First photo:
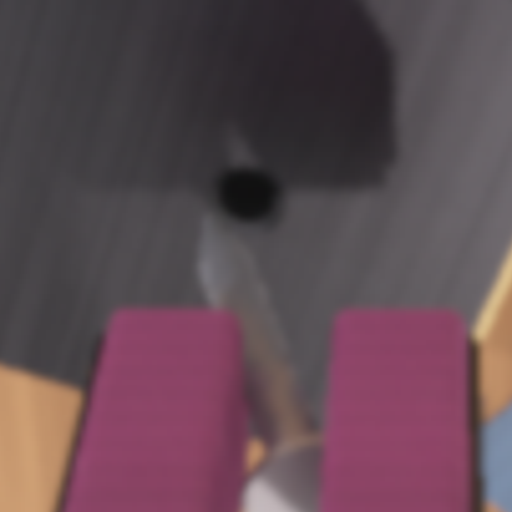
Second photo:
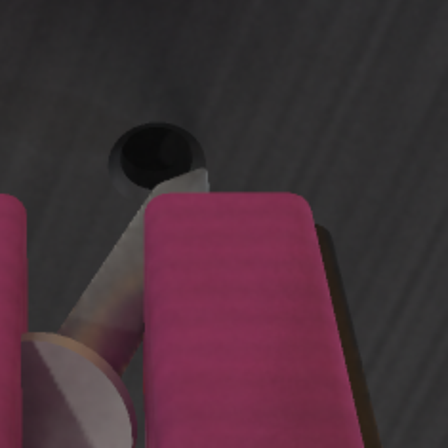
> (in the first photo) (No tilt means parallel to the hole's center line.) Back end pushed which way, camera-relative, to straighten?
Toward the camera.
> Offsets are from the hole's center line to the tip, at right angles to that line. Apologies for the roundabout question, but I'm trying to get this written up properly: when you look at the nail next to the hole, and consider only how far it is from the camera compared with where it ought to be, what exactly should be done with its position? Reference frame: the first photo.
Move it closer to the camera
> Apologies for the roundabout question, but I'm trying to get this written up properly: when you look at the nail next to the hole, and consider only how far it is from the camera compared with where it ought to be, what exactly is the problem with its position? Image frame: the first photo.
It's too far from the camera
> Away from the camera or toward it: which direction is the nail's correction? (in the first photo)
Toward the camera.
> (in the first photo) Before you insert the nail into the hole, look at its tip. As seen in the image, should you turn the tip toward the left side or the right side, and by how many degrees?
The right side, 19.0 degrees
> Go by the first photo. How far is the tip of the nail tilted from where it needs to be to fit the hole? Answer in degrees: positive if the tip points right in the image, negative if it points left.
-19.0°
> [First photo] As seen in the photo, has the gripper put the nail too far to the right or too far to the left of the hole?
It has put it too far to the left.
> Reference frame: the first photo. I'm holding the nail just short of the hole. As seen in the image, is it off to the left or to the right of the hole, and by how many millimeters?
To the left, 3.0 mm
